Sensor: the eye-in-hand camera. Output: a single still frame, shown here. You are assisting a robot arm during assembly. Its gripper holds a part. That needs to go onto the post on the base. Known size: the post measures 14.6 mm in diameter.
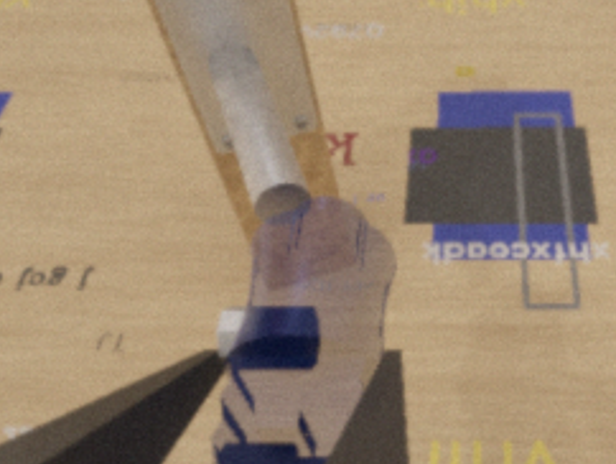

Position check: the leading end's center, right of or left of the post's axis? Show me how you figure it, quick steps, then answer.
Leading end at (331, 221), post at (283, 205)
Gap along the axis ≈ 7.9 mm
Pushed straight on, it lands at (322, 200)
Its miss has a component of 38.2 px right
Scale that way ≈ 3.89 px/mm
Offset = 38.2 / 3.89 = 9.8 mm
Answer: right
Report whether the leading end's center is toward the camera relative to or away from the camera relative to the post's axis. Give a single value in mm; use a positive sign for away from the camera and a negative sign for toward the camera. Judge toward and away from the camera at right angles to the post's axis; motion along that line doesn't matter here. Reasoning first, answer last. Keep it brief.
Leading end at (331, 221), post at (283, 205)
Gap along the axis ≈ 7.9 mm
Pushed straight on, it lands at (322, 200)
Its miss has a component of 8.2 px away from the camera
Scale that way ≈ 2.85 px/mm
Offset = 8.2 / 2.85 = 2.9 mm
Answer: 2.9
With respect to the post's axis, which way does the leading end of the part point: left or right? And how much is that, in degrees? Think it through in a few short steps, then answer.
Leading end at (331, 221)
50 mm back along its center line: (305, 393)
If it were straight, that would be at (393, 377)
The difference has a component of 88.8 px left
At about 4.64 px/mm, that's 88.8 / 4.64 = 19.1 mm
Its back end leans asin(19.1 / 50) = 22° that way, so its leading end points right
Answer: right, 22°
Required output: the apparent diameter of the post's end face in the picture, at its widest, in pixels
58 px
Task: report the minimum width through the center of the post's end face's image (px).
42 px
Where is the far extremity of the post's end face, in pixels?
(291, 224)
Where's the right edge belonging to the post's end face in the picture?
(310, 196)
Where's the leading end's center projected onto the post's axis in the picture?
(291, 226)
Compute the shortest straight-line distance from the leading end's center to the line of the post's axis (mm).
10.2 mm
